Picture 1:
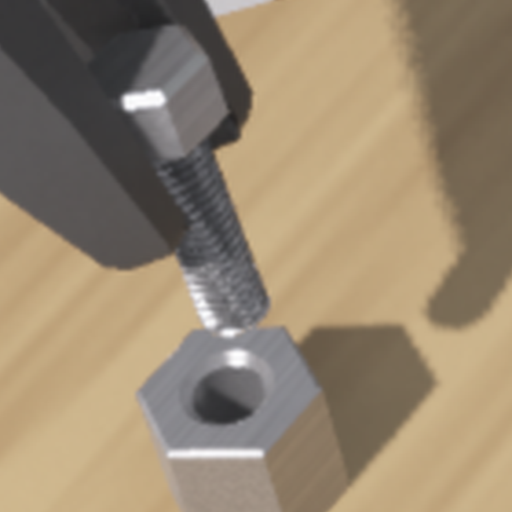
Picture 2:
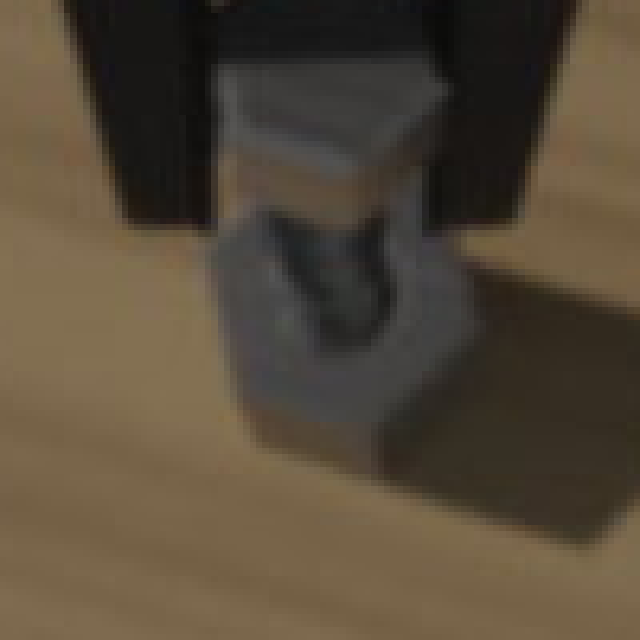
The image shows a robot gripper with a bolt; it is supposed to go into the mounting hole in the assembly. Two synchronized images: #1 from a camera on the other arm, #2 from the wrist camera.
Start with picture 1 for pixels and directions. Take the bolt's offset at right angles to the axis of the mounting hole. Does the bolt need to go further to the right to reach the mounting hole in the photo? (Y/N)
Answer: N
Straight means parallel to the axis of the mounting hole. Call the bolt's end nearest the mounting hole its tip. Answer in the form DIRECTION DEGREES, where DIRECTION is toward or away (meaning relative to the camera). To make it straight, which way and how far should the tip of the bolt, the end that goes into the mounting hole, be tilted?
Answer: away 7
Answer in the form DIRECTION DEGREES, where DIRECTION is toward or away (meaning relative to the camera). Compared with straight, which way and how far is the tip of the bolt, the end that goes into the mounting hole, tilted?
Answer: toward 7
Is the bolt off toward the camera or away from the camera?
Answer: toward the camera
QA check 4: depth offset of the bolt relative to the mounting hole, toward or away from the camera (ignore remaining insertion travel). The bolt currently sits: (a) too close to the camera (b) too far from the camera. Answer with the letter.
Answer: a
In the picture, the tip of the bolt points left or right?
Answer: right
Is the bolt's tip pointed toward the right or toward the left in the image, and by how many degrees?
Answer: Toward the right, 3°
